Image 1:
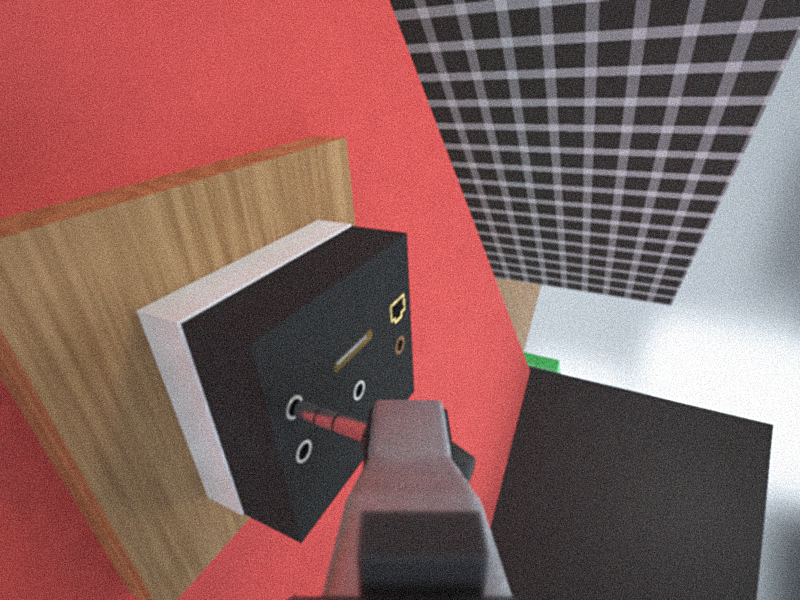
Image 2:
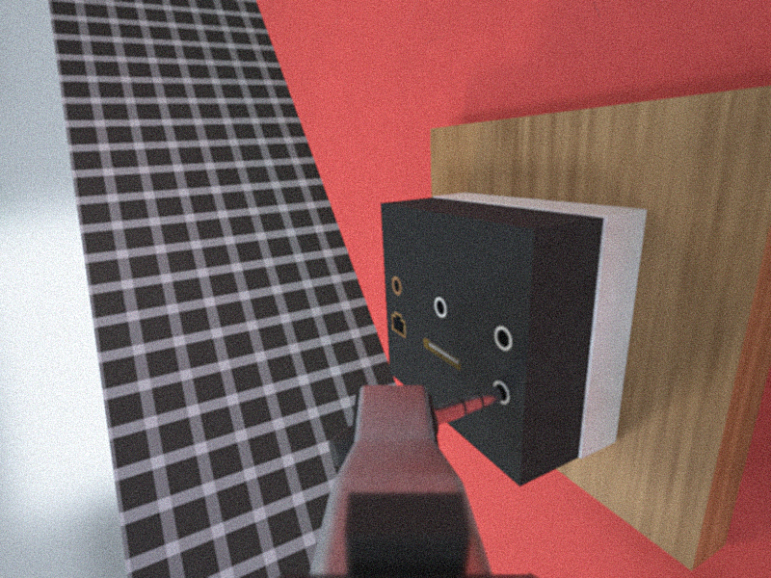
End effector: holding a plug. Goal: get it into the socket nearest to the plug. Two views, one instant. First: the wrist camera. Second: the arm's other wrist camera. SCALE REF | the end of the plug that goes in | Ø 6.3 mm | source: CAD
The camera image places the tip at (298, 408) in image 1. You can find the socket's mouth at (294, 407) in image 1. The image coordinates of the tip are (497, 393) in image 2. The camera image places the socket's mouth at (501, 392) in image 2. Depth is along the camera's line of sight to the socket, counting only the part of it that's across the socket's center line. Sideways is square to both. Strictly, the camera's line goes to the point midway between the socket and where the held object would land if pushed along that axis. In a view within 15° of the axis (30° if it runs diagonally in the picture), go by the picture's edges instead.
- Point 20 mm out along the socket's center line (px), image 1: (341, 424)
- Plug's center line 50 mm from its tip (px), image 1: (426, 454)
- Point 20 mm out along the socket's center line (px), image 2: (456, 408)
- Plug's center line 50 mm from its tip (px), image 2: (375, 437)
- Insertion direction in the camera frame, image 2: [0.89, -0.19, 0.42]
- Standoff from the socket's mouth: 1 mm
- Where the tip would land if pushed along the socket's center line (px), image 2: (501, 392)
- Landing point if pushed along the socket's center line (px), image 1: (294, 407)

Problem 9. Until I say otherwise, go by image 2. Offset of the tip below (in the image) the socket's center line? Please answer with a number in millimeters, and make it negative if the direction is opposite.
0

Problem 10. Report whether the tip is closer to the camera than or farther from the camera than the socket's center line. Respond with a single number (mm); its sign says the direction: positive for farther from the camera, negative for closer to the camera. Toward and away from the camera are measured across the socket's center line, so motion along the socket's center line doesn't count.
0

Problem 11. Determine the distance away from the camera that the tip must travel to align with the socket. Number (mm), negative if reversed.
0

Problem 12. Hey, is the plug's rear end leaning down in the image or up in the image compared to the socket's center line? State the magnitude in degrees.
0 degrees
